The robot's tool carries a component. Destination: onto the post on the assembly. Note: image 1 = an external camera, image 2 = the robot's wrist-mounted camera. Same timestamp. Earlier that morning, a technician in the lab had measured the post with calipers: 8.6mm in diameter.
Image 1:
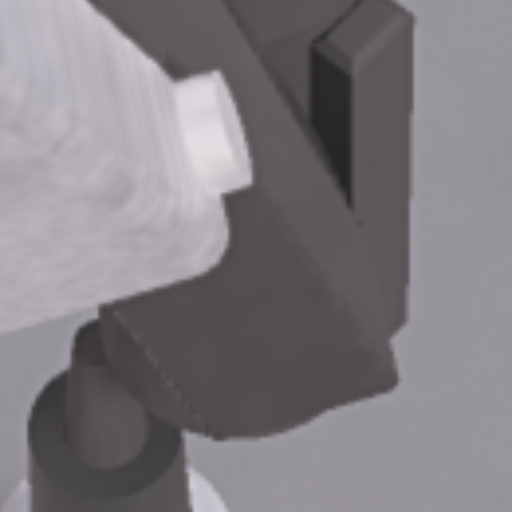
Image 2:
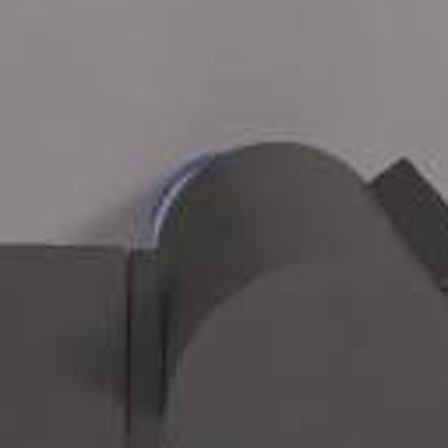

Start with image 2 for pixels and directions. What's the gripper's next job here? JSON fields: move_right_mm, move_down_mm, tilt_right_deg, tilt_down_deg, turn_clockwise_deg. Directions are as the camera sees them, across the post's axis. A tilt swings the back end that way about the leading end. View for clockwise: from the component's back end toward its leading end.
{"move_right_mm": -0.1, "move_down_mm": 6.9, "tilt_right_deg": 0, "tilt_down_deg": 0, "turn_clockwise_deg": 0}
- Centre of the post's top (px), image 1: [99, 343]
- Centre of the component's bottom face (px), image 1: [238, 316]
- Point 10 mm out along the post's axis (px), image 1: [93, 250]
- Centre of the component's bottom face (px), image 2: [274, 262]
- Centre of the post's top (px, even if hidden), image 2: [270, 382]
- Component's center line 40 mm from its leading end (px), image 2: [333, 428]
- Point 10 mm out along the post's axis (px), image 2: [280, 422]
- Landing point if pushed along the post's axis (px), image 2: [274, 261]
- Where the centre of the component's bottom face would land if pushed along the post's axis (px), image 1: [238, 317]
